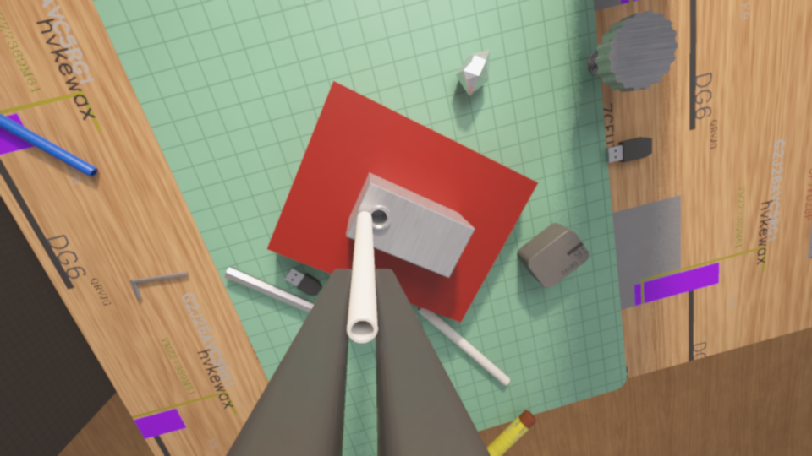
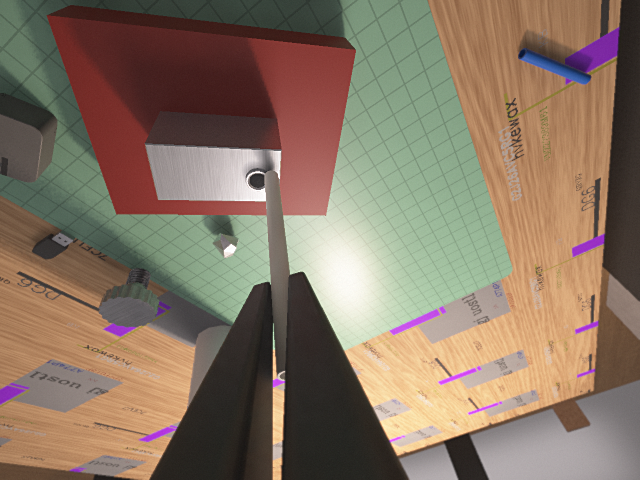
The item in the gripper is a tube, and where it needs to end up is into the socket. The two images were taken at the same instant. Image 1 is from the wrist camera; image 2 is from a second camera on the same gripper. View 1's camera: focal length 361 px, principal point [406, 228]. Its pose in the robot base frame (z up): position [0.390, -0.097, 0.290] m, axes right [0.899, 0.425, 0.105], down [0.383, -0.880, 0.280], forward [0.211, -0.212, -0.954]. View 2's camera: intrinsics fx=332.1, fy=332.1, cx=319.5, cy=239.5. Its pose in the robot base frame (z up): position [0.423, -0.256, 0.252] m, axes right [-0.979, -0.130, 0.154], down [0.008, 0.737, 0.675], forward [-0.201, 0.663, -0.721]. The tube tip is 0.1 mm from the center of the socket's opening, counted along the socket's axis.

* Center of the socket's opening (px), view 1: [378, 218]
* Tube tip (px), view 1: [364, 218]
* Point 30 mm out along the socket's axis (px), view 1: [380, 232]
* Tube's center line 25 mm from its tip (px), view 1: [364, 230]
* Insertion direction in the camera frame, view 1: [-0.11, -0.28, 0.95]
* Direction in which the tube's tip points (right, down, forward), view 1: [-0.11, -0.28, 0.95]
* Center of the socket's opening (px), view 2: [258, 181]
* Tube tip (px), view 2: [271, 176]
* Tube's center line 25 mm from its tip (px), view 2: [273, 201]
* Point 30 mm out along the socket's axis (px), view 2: [259, 212]
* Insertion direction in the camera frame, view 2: [-0.15, -0.68, 0.72]
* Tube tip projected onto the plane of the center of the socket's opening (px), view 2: [271, 176]
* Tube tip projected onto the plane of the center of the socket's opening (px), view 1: [364, 218]
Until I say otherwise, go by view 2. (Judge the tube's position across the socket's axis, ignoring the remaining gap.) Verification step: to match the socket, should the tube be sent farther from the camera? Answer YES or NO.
YES
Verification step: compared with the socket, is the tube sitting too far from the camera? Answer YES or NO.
NO
